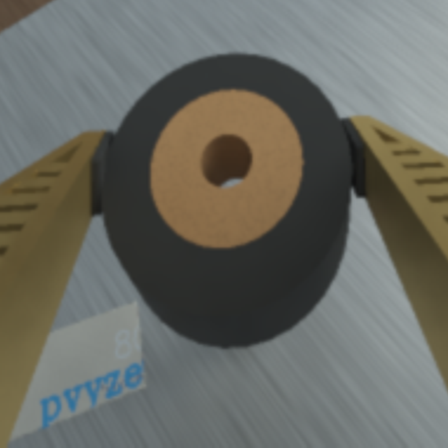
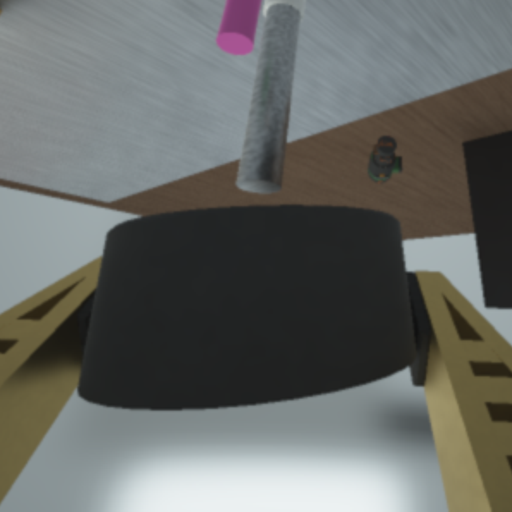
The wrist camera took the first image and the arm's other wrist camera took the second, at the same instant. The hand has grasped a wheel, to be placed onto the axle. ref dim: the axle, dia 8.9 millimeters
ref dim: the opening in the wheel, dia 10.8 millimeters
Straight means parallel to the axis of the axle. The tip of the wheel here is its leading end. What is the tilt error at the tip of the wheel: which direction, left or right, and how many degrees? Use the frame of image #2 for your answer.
Left, 6°

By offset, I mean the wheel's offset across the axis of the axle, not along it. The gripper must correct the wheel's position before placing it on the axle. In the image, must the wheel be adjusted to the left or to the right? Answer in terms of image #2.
To the left

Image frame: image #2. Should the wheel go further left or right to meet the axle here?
left

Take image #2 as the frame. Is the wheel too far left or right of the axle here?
right

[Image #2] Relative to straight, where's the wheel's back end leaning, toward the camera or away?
It's leaning away from the camera.
